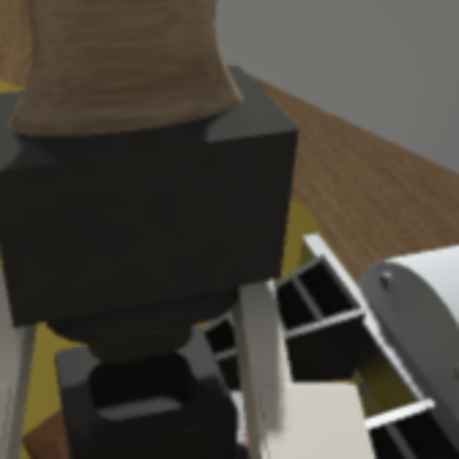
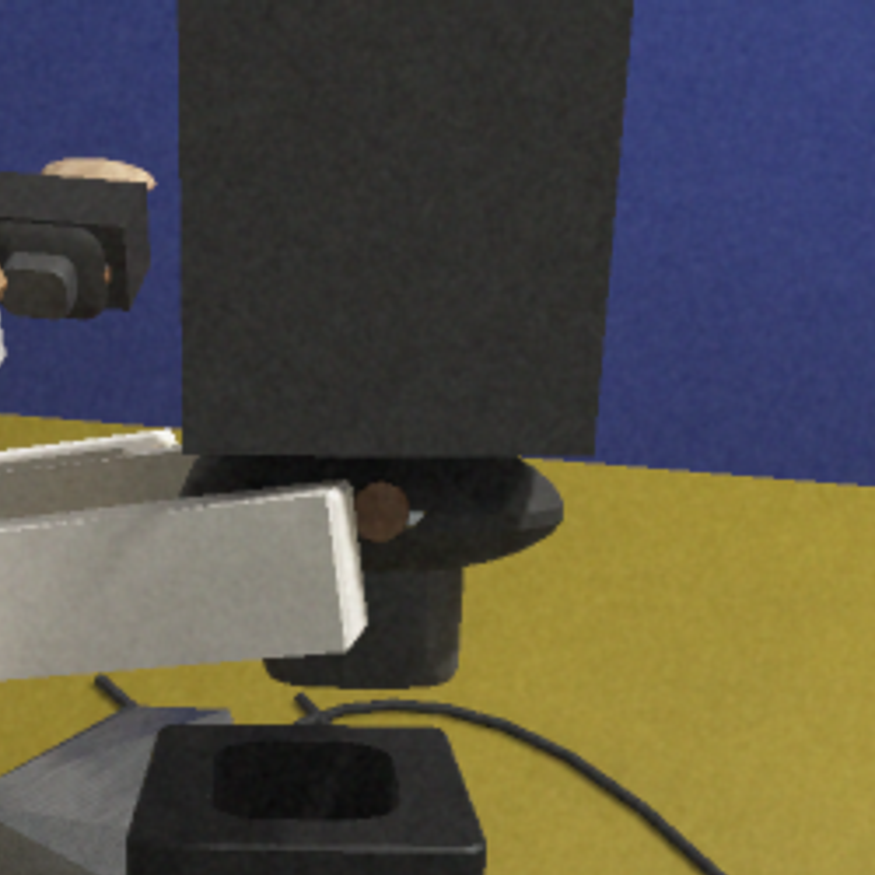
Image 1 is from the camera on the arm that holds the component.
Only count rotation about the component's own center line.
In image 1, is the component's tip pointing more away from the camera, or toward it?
away

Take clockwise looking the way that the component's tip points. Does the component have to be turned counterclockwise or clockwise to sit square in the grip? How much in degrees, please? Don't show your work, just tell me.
14° clockwise
